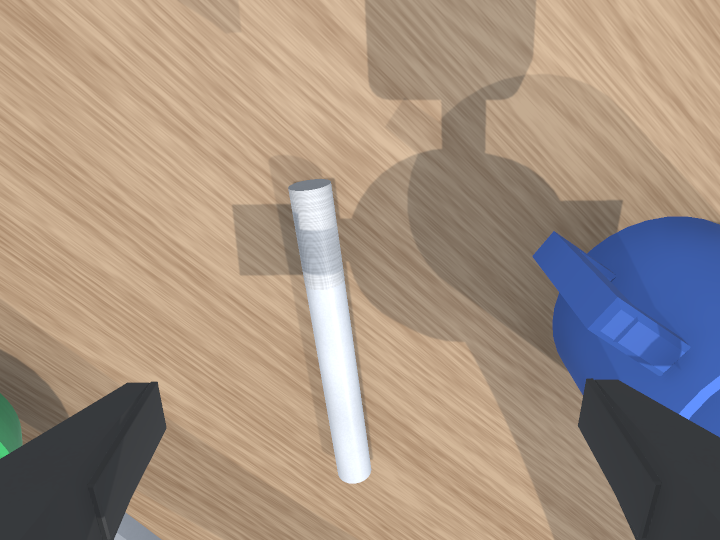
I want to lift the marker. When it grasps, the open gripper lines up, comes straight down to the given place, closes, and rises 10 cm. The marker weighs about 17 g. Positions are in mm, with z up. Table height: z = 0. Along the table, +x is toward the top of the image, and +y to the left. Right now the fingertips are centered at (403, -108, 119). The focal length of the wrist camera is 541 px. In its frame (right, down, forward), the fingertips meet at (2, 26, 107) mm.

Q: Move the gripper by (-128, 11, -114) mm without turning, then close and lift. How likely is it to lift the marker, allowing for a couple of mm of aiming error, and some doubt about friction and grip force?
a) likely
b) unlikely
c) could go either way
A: c

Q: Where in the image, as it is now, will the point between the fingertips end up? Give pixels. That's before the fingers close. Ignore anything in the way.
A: (344, 472)

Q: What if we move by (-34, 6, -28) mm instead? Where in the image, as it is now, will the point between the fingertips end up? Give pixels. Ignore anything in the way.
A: (346, 441)

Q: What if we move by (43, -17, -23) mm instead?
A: (452, 163)
